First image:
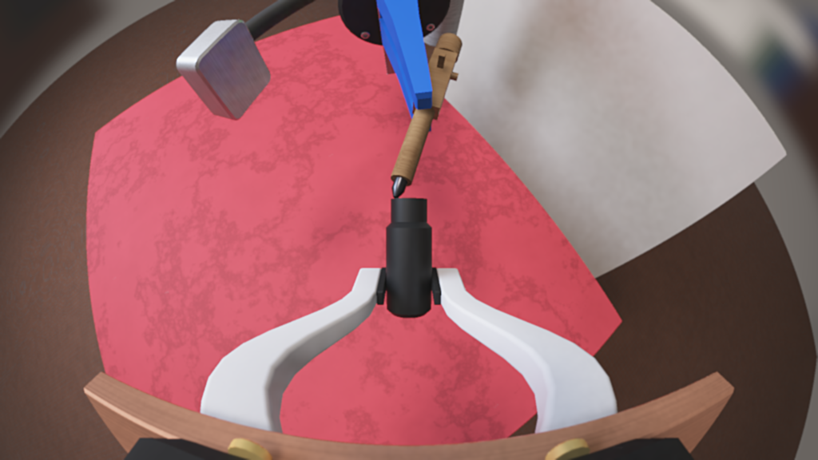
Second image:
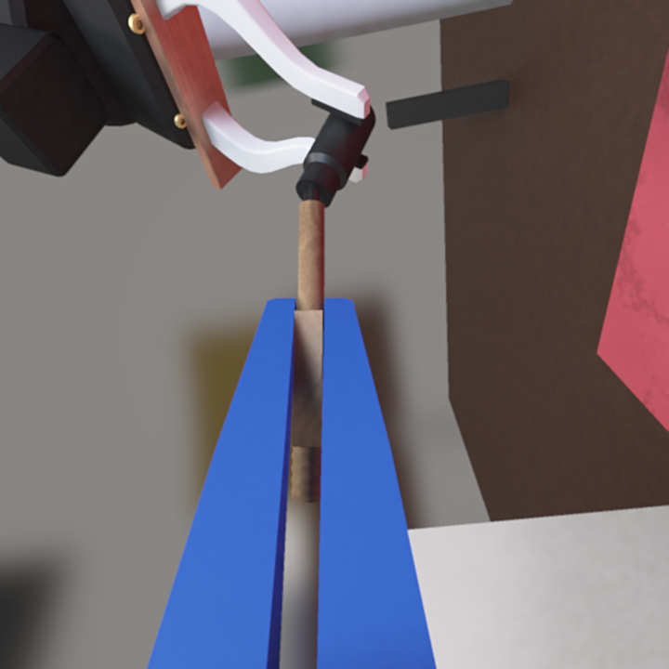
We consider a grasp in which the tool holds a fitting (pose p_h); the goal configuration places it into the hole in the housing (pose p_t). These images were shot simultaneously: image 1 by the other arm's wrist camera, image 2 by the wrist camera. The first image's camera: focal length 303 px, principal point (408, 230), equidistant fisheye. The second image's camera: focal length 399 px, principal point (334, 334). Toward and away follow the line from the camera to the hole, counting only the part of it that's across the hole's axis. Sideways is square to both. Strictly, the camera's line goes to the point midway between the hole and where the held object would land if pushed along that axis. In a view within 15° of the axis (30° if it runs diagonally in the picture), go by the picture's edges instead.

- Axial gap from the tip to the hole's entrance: 0.5 mm
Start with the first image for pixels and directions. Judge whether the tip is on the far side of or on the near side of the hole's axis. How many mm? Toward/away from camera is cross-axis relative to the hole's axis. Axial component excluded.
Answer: Far side, 0.3 mm
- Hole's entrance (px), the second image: (313, 194)
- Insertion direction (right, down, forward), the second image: [0.37, -0.86, 0.36]
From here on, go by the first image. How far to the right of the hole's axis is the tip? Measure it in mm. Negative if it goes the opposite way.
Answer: -4.2
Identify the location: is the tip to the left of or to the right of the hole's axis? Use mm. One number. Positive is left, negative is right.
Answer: 4.2
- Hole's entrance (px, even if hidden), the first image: (408, 199)
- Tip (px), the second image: (312, 185)
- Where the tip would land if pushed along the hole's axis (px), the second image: (312, 184)
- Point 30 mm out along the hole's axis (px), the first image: (408, 106)
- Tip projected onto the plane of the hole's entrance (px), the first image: (395, 199)
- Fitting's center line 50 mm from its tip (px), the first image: (434, 86)
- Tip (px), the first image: (395, 197)
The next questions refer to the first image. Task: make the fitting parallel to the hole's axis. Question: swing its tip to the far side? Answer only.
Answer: Yes
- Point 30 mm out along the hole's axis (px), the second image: (269, 278)
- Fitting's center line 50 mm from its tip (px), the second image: (310, 364)
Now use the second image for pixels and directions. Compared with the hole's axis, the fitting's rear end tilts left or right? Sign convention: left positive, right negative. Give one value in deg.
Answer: -25.2
